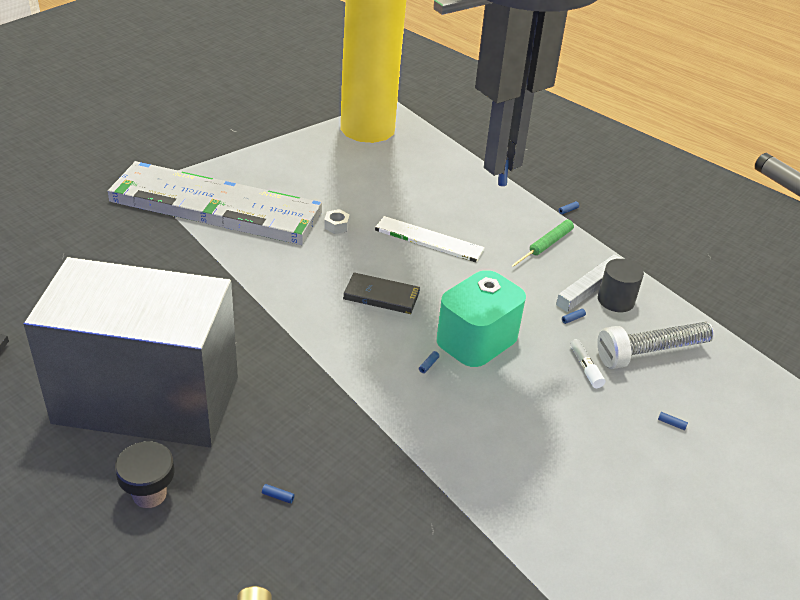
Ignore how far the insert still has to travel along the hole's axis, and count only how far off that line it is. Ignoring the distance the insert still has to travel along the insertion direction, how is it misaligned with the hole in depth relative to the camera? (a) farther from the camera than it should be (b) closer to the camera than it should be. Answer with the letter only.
a
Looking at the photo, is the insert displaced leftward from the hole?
Yes
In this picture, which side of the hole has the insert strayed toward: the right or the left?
It has strayed toward the left.
